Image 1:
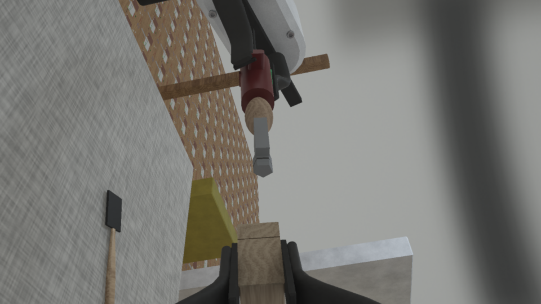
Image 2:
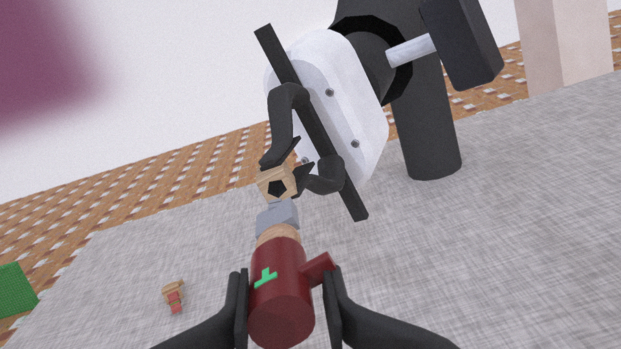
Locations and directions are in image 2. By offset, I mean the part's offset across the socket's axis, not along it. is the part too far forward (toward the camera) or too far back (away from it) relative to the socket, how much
too far forward, 4 mm
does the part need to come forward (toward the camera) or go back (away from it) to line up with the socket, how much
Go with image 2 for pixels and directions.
back, 4 mm
